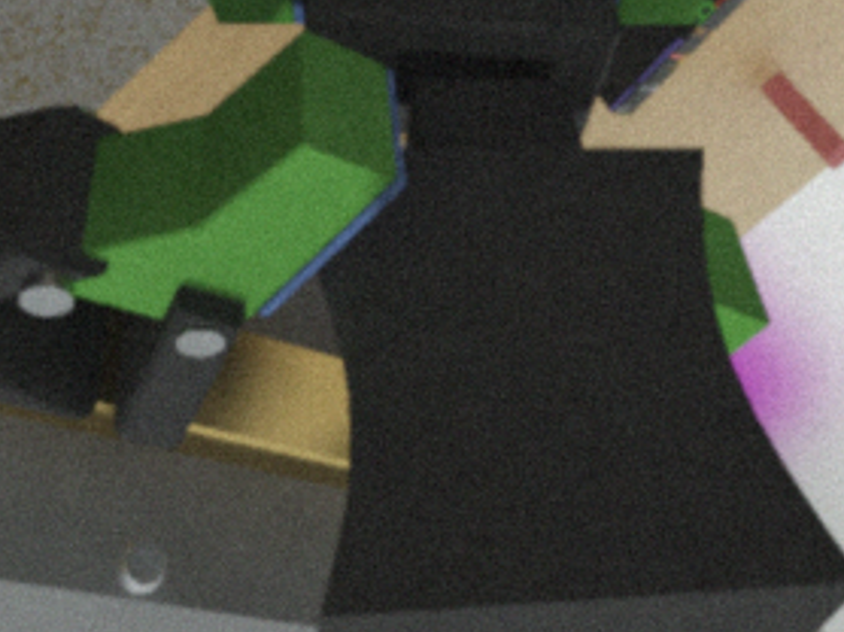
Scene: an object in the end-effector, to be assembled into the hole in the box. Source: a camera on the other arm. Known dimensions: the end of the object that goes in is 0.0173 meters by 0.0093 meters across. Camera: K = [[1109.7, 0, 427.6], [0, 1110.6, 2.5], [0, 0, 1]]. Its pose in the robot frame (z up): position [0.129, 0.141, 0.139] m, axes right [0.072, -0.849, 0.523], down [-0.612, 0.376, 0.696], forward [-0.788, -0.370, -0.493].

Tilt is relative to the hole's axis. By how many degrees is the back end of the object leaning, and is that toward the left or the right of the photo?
5.8°, toward the right.
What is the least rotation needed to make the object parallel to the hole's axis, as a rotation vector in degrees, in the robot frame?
[-5, -3, 2]
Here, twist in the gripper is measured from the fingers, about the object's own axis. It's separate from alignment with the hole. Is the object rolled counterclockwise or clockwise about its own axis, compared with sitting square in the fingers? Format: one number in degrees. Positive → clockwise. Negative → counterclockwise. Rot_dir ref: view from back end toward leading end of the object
-29.7
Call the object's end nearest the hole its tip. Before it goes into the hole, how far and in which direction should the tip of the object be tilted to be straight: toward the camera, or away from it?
2.8° toward the camera
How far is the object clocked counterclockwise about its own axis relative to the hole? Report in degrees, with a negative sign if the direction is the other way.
0.4
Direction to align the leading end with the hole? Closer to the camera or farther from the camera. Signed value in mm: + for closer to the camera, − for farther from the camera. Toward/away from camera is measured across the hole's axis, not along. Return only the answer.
1
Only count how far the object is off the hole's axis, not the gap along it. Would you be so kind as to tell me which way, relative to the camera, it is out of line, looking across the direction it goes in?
Away from the camera
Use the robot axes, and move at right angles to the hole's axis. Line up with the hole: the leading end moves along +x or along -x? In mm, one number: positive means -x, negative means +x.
-1
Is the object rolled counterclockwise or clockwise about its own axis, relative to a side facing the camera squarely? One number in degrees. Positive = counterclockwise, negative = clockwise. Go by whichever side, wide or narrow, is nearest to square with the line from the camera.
-16.0
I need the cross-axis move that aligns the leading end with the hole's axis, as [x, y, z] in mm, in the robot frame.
[0.7, 1.3, -0.9]
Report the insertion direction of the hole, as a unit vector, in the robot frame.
[-0.12, -0.52, -0.84]
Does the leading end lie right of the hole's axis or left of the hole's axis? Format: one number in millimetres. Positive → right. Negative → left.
2
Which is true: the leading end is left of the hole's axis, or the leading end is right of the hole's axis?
Right
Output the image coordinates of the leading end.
[483, 106]
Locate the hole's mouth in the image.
[469, 82]
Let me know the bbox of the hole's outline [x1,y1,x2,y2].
[387, 47, 554, 115]
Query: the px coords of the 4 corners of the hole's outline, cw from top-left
[396, 47], [554, 61], [537, 115], [387, 103]
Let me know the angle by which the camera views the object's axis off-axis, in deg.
48.4
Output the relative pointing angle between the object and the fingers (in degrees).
90.0
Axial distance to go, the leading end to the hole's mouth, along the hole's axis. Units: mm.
3 mm
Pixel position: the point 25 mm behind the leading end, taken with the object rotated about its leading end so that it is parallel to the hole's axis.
[493, 304]
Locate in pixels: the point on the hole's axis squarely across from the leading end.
[470, 101]
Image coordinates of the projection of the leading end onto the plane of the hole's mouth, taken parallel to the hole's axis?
[482, 87]
